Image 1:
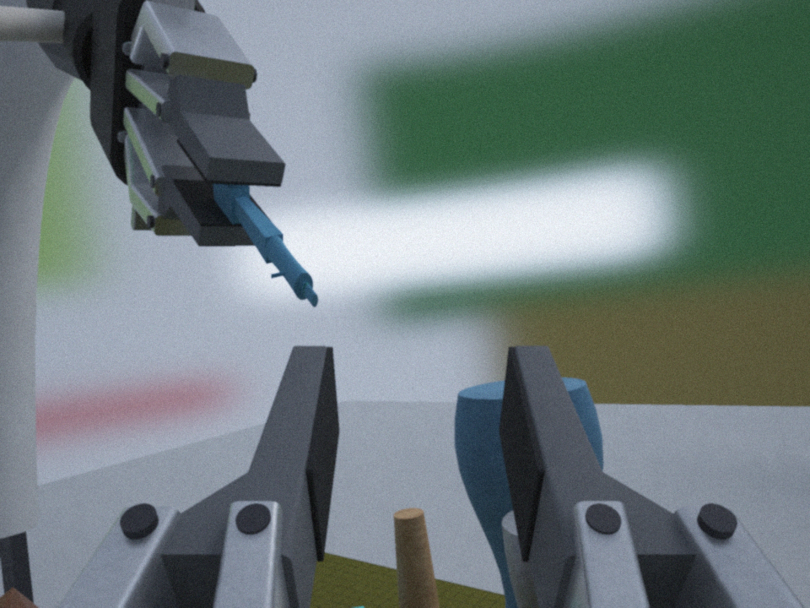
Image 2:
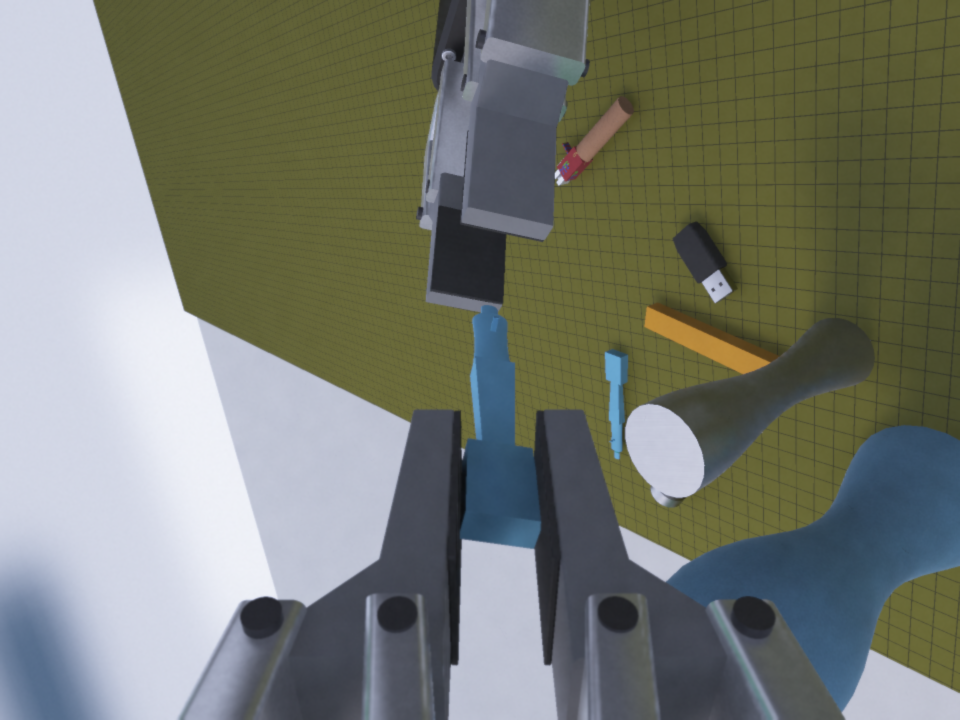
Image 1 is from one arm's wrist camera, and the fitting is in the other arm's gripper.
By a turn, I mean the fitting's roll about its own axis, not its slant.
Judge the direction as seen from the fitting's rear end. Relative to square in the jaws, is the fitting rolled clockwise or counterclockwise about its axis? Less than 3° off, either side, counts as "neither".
Clockwise

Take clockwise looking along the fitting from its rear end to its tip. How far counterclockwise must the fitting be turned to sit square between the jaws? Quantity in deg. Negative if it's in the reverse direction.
12

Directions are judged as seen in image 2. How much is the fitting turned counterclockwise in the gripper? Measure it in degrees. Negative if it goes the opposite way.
-12
